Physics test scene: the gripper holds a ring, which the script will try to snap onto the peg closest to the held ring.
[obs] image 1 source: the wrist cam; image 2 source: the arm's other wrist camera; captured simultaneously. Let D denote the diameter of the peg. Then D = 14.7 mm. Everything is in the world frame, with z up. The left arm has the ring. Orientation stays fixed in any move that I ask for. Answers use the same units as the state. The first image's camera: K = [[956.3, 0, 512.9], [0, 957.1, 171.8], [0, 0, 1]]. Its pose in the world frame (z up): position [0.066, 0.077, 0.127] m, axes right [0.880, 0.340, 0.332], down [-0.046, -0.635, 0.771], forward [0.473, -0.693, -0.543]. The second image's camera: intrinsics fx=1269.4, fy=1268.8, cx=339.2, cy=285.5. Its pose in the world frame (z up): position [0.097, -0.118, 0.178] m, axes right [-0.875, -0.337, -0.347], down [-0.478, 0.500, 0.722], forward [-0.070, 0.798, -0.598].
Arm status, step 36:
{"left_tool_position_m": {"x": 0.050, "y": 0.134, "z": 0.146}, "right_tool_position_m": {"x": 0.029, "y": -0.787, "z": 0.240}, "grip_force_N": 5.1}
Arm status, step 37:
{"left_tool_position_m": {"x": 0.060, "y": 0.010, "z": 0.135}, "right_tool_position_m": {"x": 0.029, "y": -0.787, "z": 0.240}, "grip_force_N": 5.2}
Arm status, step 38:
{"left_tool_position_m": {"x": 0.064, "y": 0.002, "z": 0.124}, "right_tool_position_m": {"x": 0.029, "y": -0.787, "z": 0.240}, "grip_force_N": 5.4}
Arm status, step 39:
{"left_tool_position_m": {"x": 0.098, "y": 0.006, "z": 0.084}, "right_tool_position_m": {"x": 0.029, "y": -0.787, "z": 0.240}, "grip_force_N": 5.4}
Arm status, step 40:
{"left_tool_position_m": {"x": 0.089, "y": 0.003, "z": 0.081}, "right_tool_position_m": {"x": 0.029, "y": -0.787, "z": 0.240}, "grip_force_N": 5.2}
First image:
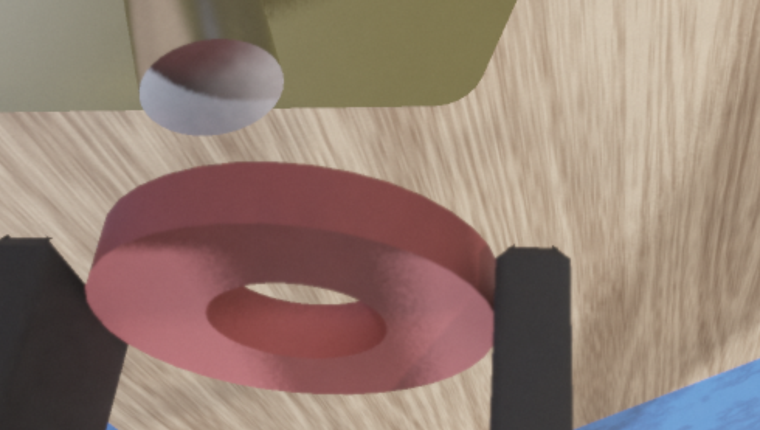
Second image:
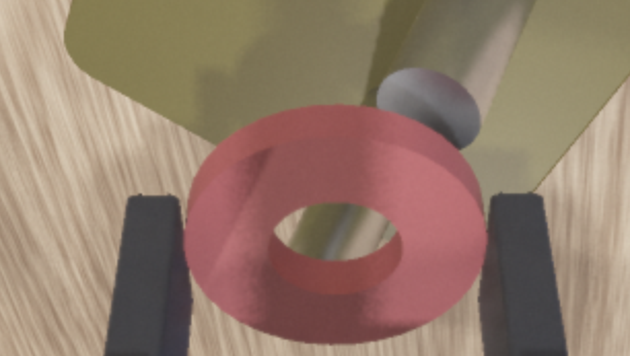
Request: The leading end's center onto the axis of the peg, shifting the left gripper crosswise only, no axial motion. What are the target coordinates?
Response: {"x": 0.084, "y": 0.003, "z": 0.081}
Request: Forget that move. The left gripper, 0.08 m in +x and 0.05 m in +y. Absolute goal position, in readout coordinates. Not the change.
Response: {"x": 0.169, "y": 0.053, "z": 0.081}
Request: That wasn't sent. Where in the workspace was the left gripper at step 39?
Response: {"x": 0.098, "y": 0.006, "z": 0.084}
